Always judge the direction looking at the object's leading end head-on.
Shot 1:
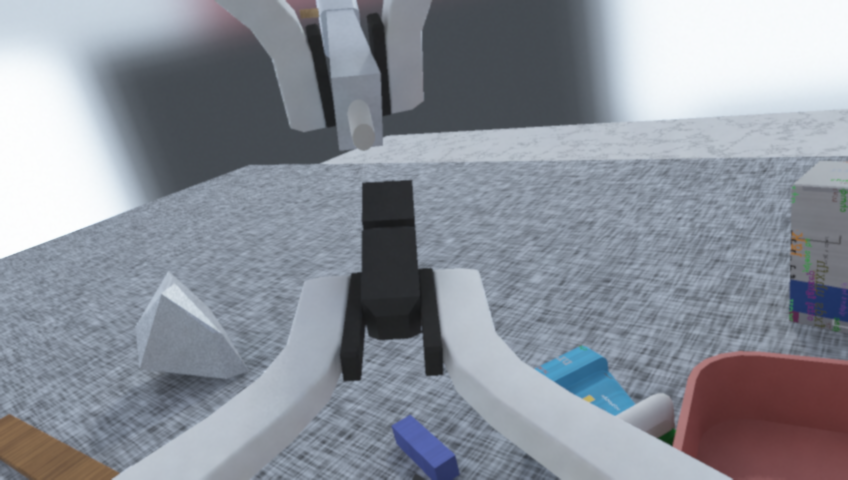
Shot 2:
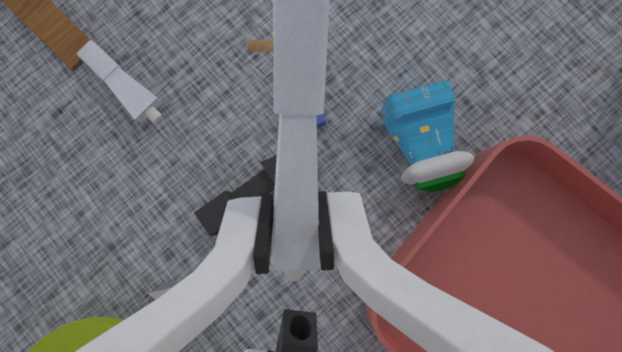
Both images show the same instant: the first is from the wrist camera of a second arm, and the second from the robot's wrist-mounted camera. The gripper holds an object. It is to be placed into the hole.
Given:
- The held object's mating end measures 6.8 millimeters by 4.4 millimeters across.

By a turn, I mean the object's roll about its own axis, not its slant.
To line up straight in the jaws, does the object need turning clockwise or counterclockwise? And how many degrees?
3° counterclockwise
